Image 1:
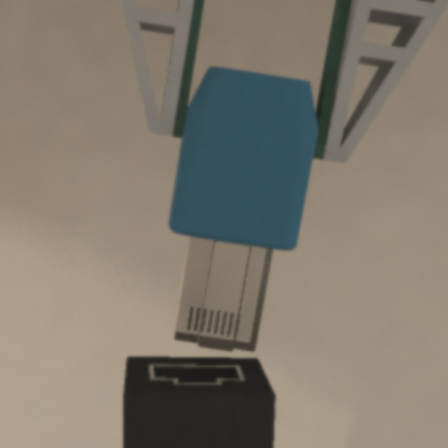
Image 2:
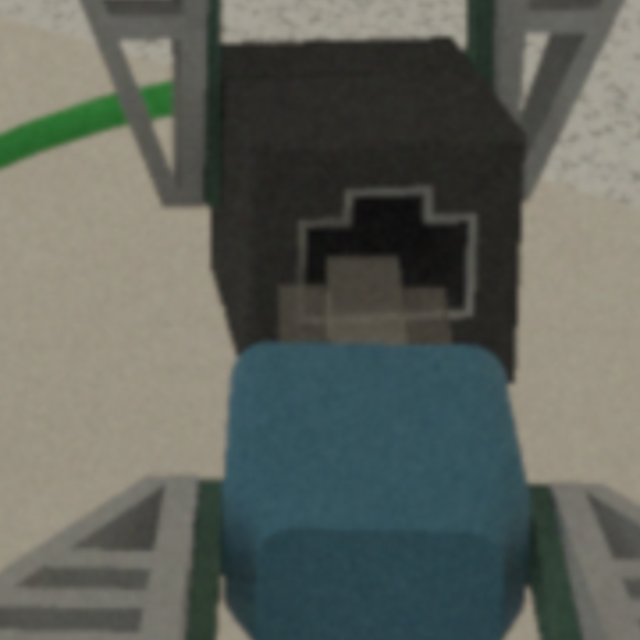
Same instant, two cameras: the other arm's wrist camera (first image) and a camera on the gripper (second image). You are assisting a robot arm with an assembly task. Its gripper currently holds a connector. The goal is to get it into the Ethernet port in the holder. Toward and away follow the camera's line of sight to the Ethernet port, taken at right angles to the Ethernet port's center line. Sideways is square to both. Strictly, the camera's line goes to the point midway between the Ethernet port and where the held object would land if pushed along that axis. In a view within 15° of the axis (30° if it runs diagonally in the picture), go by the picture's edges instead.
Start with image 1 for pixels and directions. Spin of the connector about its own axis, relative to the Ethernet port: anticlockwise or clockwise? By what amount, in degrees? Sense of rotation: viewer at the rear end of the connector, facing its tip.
0°
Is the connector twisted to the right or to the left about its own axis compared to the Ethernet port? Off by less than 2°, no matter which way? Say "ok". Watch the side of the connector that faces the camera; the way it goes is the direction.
ok
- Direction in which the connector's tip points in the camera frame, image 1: [-0.15, 0.97, 0.17]
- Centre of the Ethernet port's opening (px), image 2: [386, 268]
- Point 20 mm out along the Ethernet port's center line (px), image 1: [198, 232]
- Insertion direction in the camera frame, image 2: [-0.11, -0.29, 0.95]
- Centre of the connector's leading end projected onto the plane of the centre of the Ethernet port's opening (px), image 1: [212, 367]
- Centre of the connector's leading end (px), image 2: [360, 328]
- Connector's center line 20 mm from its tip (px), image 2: [368, 455]
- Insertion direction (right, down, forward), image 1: [-0.01, 0.98, 0.18]
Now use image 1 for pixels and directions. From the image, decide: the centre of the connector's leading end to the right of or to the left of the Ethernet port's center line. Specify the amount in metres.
0.002 m right
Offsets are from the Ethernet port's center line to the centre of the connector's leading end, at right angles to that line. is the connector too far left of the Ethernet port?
no
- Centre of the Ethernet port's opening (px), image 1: [195, 372]
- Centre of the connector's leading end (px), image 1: [212, 341]
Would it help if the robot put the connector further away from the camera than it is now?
No
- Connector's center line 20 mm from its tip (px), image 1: [236, 203]
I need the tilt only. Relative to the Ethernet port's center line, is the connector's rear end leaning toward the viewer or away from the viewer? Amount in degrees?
1° away
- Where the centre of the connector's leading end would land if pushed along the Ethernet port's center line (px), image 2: [351, 307]
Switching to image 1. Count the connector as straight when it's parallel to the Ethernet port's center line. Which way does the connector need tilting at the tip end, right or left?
Right
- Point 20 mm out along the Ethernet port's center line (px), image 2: [441, 383]
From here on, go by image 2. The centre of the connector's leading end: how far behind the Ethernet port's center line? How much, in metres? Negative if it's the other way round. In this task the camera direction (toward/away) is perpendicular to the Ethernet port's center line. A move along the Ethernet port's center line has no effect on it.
0.002
